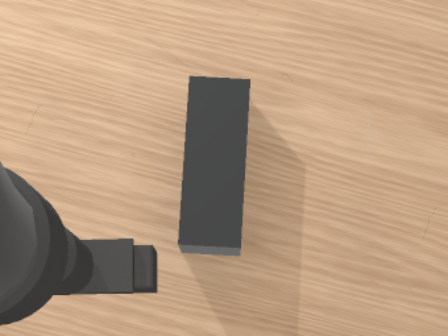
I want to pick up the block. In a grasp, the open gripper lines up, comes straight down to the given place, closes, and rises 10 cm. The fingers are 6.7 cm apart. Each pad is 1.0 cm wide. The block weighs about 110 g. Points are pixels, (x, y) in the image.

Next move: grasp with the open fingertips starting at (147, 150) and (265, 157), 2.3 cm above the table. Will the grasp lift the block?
Yes
